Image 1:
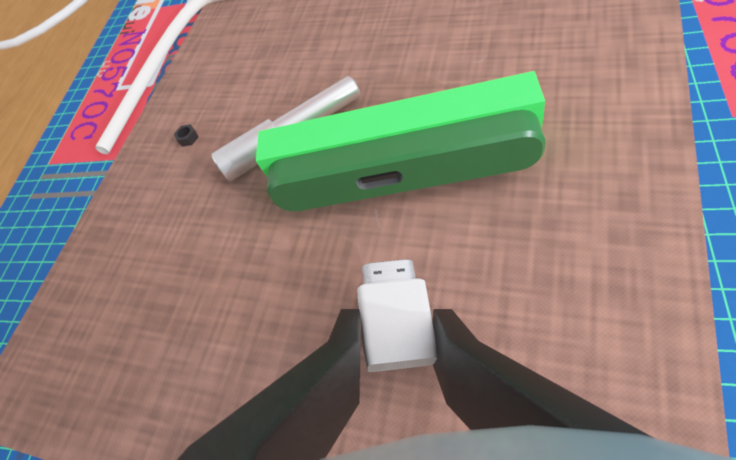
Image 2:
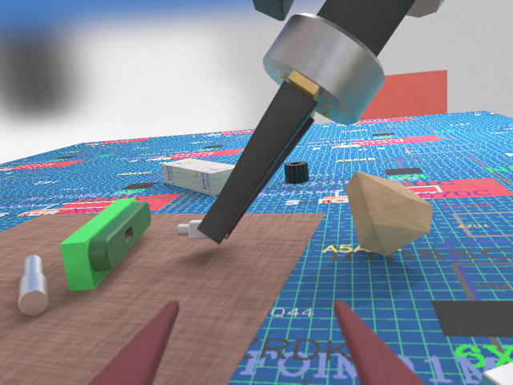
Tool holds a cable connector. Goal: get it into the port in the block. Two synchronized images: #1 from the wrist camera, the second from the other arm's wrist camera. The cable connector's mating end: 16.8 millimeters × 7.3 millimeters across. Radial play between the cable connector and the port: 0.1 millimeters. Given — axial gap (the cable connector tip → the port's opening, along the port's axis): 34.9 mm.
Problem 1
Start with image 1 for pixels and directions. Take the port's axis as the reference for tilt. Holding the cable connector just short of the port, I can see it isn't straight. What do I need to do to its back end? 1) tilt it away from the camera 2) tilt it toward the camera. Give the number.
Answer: 2
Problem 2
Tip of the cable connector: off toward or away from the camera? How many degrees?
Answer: Toward, 4.3°
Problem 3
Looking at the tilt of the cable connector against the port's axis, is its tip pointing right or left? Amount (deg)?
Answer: 3.1° left
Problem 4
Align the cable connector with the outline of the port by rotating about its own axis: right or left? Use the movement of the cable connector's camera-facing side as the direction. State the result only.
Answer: left
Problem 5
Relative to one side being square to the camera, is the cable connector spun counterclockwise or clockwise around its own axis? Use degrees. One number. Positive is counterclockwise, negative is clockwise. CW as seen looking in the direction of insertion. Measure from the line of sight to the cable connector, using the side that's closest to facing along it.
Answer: -6.1
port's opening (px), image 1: [379, 180]
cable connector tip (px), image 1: [387, 265]
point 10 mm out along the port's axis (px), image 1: [381, 202]
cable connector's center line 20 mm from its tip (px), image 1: [395, 324]
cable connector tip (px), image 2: [179, 229]
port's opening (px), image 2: [129, 233]
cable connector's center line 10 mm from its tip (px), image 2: [194, 229]
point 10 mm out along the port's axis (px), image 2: [143, 232]
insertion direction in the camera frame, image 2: [-0.99, 0.09, 0.05]
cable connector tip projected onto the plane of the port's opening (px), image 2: [129, 234]
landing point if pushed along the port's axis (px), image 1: [379, 180]
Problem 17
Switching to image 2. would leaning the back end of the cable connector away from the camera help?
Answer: no
